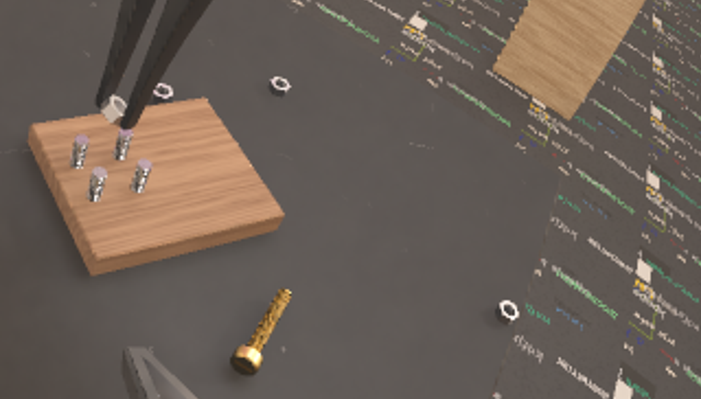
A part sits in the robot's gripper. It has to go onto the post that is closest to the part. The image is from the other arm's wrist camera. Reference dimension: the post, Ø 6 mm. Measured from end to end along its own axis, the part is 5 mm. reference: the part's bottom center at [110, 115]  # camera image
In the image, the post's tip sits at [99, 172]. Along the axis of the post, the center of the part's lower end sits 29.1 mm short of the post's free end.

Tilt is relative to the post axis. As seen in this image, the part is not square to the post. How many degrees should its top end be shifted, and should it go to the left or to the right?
31 degrees, to the left
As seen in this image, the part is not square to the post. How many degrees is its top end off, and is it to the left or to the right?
31 degrees, to the right
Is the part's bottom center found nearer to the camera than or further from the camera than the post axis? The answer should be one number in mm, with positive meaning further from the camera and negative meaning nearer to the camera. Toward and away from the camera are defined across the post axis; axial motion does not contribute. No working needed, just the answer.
0.5
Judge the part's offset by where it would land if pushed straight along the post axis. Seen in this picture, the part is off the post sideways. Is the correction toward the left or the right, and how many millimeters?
Toward the right, 1.6 mm
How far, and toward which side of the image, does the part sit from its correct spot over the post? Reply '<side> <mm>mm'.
left 1.6mm
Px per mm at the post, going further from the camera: 1.9
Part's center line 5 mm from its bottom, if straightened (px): [113, 104]
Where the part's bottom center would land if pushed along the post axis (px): [96, 170]
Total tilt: 33°
